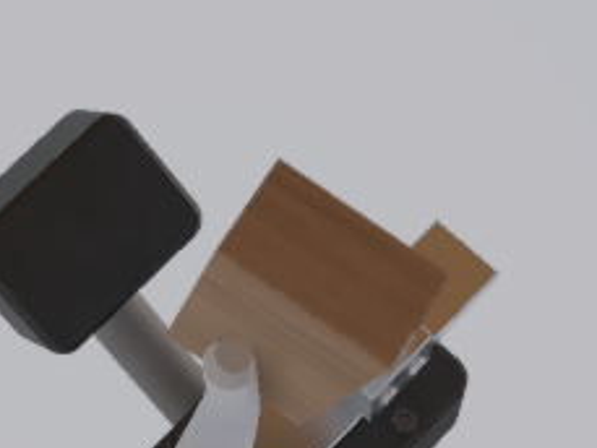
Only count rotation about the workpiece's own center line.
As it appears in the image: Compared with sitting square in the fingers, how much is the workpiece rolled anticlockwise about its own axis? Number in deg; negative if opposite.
10.3
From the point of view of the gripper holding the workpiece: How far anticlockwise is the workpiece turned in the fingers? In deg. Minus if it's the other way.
-10.3
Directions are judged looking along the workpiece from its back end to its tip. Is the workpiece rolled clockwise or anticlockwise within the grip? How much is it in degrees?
10.3° clockwise
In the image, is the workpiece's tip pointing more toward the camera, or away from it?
toward
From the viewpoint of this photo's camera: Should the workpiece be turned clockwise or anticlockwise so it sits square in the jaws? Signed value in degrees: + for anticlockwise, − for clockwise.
-10.3
